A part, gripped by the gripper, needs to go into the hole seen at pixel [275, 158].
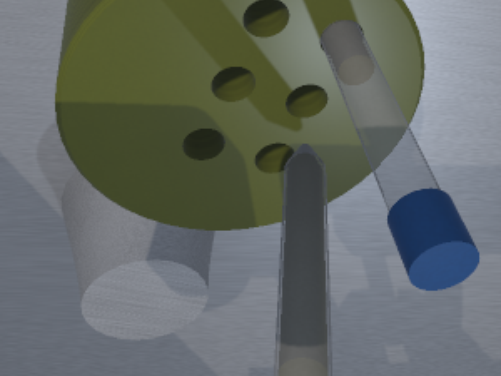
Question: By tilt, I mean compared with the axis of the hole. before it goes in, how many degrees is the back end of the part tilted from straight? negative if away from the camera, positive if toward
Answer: +11°
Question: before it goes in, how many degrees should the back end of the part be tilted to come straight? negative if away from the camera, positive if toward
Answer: -11°
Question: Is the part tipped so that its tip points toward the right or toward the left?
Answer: Its tip points toward the right.
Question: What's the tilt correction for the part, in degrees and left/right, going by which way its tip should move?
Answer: 11° left
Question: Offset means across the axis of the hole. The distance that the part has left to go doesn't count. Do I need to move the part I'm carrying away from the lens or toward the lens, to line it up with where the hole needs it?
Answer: I need to move it away from the lens.
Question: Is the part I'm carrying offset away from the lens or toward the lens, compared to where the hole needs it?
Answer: It's offset toward the lens.
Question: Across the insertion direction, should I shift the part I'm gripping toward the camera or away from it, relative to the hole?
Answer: I should shift it away from the camera.
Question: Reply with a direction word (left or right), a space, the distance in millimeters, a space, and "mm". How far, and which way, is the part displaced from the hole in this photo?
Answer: right 7.2 mm
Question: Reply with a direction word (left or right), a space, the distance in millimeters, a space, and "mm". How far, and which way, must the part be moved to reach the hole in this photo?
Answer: left 7.2 mm
